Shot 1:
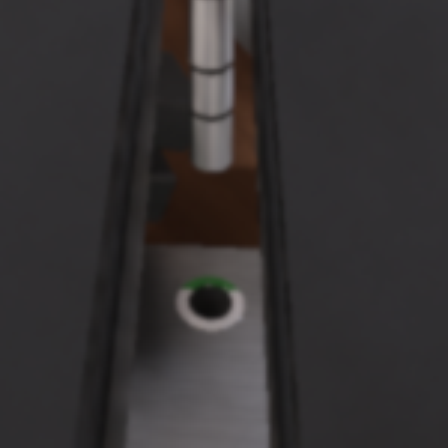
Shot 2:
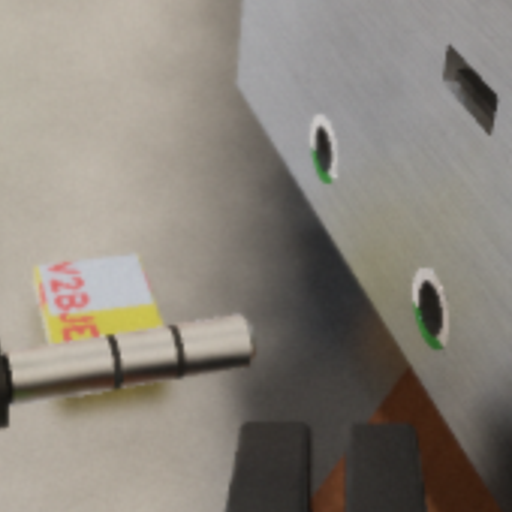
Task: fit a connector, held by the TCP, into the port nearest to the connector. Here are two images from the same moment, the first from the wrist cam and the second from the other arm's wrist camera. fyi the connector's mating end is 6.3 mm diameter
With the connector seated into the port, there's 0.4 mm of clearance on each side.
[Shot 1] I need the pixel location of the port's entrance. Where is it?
x=210, y=302

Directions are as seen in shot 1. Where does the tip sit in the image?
x=211, y=162

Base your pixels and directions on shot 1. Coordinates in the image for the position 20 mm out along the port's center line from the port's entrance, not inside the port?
x=209, y=186

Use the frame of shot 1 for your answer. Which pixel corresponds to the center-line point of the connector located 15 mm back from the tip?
x=210, y=71

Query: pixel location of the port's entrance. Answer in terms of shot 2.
x=430, y=308

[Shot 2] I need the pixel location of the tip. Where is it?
x=250, y=339

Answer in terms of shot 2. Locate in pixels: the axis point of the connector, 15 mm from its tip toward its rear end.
x=128, y=359

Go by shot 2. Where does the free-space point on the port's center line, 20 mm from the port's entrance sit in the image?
x=279, y=333

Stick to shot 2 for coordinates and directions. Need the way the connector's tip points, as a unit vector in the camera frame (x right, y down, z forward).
[0.95, -0.11, 0.28]

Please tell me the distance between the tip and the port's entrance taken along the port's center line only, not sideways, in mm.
24

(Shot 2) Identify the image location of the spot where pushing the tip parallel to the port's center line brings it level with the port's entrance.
x=428, y=310

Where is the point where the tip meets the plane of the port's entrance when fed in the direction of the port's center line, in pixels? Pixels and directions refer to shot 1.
x=212, y=299
